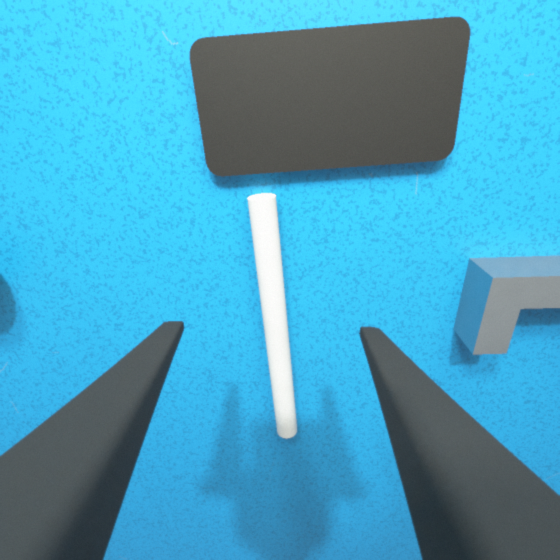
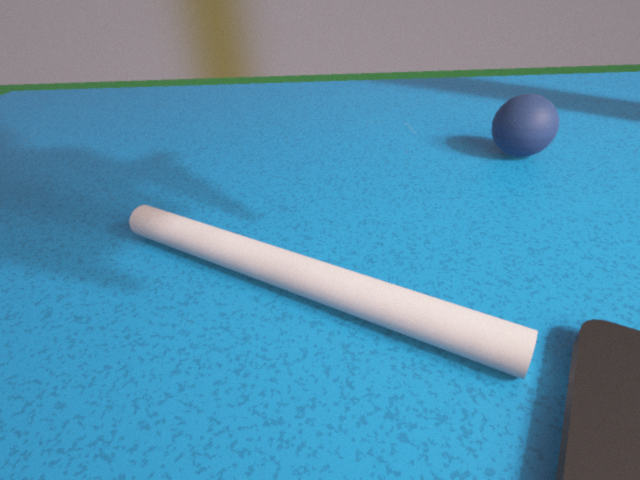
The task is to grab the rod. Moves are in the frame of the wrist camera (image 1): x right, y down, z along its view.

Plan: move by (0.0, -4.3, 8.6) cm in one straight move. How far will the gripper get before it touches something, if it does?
All the way

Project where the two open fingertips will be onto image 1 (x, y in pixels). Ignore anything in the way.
(223, 232) and (326, 235)

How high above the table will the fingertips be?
1.7 cm

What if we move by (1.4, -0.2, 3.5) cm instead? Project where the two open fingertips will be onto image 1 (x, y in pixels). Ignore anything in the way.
(236, 311) and (372, 315)

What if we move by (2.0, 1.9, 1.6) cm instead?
(246, 369) and (401, 373)
